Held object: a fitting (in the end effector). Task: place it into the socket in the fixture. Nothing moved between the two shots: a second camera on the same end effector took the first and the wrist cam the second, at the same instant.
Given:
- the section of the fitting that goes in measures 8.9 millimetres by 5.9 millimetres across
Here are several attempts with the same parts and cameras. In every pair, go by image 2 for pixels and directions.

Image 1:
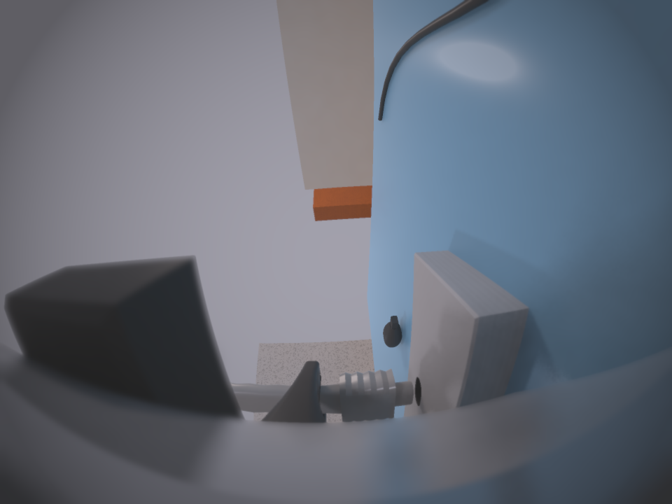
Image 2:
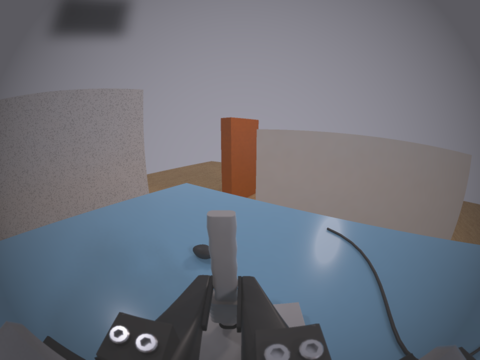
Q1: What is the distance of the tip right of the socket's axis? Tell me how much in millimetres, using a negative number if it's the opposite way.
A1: 0.0
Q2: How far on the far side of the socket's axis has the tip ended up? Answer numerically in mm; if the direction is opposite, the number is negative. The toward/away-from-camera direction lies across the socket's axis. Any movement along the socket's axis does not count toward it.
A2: 0.0
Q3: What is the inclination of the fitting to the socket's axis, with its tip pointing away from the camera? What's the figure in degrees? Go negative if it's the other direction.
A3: 0
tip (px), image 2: [228, 321]

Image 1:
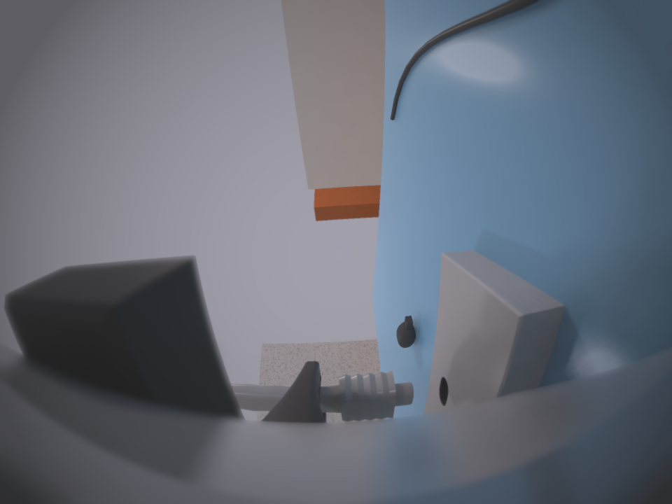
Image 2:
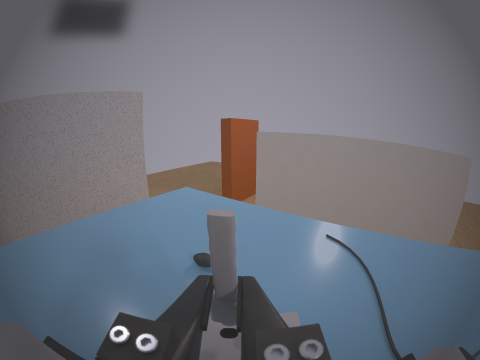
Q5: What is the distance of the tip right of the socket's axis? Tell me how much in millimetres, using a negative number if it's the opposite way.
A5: 0.3
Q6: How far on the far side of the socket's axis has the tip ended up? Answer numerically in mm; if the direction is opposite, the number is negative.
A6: 1.4
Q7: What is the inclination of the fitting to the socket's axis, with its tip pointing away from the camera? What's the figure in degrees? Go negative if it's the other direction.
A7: -1
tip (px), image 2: [228, 322]
